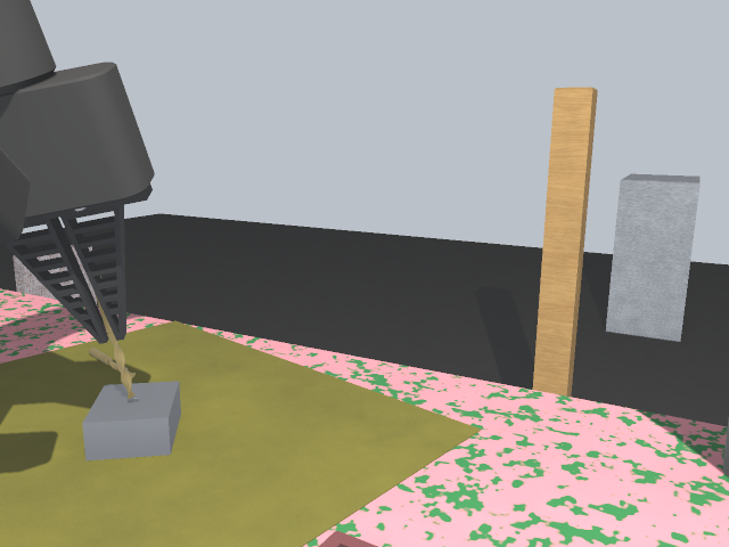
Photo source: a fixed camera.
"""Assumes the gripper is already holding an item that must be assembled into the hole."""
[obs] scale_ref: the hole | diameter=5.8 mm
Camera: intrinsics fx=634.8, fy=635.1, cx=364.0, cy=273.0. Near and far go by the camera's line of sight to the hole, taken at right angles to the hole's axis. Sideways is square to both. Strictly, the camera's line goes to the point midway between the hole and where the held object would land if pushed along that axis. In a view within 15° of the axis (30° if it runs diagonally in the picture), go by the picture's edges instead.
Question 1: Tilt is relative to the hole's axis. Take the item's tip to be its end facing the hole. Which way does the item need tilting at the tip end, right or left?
Left
